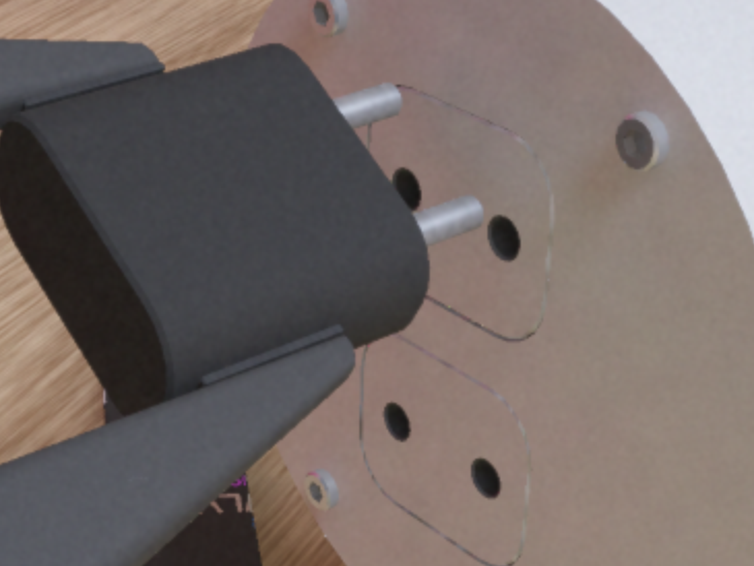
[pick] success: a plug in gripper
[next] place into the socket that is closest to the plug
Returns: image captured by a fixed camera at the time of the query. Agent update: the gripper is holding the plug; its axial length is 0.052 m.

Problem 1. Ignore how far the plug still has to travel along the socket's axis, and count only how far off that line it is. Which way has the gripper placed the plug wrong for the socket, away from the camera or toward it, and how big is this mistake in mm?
Toward the camera, 5 mm.

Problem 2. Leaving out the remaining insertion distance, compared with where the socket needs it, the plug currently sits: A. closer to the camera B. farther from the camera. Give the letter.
A

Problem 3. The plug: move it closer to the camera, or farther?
Farther

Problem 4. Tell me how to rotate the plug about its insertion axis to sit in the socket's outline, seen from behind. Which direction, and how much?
Counterclockwise, 31 degrees

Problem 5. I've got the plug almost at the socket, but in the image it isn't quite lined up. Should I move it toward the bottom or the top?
bottom

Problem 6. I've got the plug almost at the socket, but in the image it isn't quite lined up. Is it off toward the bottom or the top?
top

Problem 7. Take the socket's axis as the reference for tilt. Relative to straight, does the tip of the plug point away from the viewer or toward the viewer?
toward

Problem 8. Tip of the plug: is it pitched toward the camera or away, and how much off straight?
Toward, 2°
